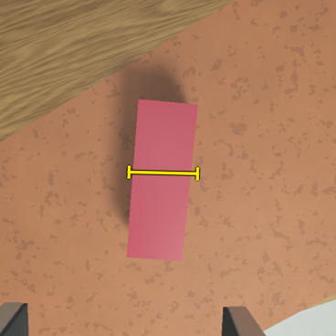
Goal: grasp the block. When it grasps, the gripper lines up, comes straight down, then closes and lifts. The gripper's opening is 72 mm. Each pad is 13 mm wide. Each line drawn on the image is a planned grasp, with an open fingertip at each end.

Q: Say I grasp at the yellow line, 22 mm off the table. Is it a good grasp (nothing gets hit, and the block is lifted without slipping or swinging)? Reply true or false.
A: true
